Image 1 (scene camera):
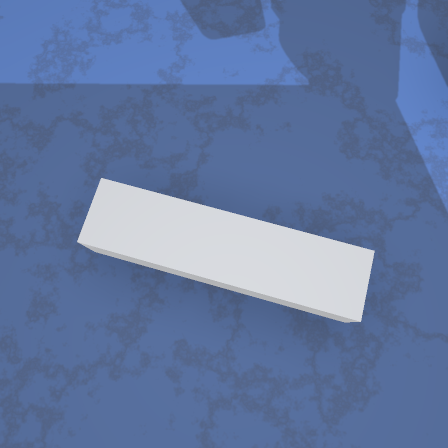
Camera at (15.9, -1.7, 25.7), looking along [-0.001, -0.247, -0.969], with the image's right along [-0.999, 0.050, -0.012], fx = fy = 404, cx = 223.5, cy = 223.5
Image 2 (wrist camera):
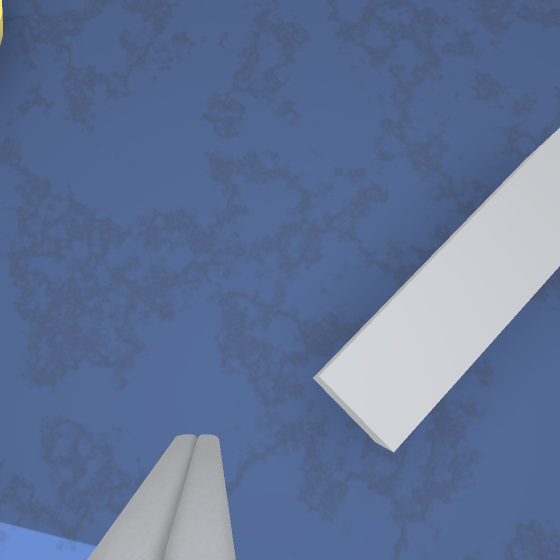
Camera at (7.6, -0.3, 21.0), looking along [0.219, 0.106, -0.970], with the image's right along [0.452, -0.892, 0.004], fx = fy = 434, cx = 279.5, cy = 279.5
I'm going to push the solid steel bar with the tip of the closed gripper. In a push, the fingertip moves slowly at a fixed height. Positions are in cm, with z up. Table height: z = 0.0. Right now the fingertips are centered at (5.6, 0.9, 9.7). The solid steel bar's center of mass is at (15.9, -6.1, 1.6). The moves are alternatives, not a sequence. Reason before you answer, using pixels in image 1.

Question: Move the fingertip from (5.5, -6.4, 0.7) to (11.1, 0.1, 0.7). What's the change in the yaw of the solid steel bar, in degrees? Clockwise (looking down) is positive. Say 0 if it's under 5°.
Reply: Center of mass: (225, 251)
Path: (390, 240) to (313, 352)
Looking along the push, its line passes 7.7 cm left of the center of mass.
Pushing on the left turns it clockwise.
Answer: 18

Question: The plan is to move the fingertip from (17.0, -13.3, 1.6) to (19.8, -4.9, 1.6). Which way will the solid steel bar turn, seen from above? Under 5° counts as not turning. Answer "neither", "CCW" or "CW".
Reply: Center of mass: (225, 251)
Path: (202, 143) to (160, 274)
Looking along the push, its line passes 3.3 cm right of the center of mass.
Pushing on the right turns it counterclockwise.
Answer: CCW
